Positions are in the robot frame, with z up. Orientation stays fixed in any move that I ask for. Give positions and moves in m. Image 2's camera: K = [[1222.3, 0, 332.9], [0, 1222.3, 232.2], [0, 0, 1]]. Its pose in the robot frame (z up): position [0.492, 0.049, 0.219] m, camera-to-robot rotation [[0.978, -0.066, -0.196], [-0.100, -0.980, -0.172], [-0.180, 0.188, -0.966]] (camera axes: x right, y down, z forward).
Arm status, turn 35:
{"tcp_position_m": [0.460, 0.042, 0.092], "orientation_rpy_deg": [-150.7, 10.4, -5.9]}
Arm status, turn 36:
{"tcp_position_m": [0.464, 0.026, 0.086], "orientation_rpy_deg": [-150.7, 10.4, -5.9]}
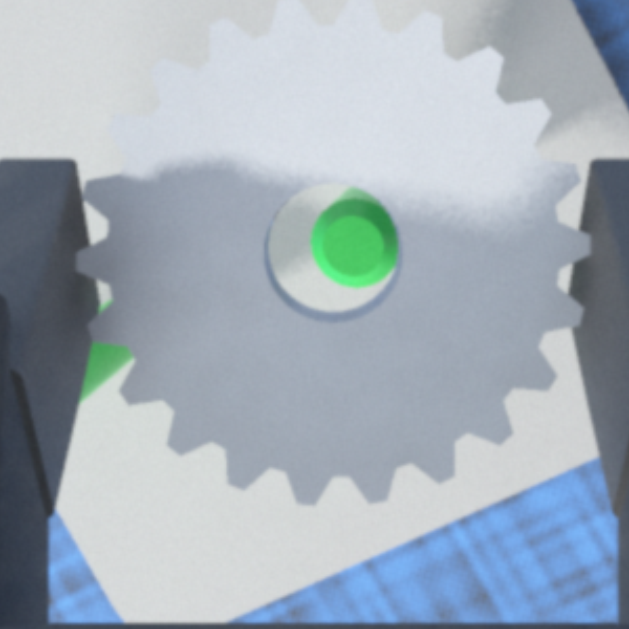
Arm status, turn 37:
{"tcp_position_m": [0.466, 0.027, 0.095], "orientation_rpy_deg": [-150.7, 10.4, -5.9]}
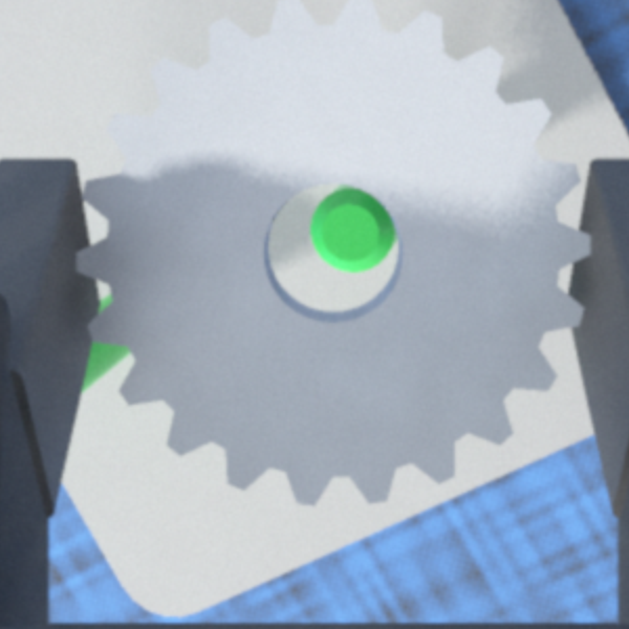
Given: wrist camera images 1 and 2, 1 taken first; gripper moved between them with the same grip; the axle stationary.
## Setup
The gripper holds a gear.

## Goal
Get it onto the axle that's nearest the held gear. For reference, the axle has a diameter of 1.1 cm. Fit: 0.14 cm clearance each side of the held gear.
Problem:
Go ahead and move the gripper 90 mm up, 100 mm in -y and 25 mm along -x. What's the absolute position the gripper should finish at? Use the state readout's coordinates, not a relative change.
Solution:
[0.441, -0.073, 0.185]
